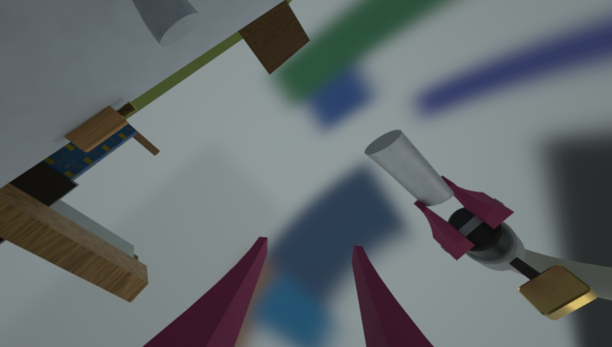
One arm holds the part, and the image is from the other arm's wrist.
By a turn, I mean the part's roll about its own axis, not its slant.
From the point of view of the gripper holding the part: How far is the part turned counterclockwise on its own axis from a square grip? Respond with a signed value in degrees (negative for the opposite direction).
24.8
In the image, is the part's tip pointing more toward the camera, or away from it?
toward
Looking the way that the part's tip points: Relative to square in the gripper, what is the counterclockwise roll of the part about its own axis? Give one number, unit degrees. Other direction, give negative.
24.8
